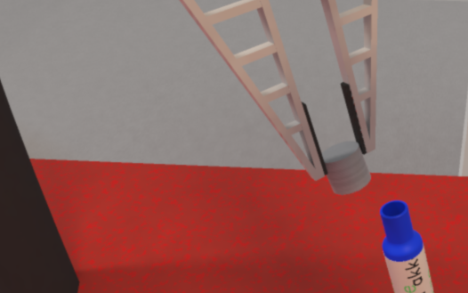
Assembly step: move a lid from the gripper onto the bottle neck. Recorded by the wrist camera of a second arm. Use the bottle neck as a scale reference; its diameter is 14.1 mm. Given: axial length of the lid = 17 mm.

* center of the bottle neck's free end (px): [393, 208]
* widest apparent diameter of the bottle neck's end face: 29 px
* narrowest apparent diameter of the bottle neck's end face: 17 px
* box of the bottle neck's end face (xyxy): [379, 200, 407, 218]
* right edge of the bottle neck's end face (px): [407, 205]
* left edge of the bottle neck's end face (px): [379, 212]
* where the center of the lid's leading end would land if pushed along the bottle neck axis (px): [364, 226]
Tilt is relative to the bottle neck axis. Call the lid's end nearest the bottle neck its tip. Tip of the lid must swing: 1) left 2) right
1
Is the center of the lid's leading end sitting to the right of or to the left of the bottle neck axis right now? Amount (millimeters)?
left, 16 mm
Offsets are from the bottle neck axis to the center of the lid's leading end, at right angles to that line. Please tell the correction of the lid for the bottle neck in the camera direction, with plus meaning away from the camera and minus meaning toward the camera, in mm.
+7 mm
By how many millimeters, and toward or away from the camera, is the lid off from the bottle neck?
7 mm toward the camera.
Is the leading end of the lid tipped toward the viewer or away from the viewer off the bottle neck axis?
toward
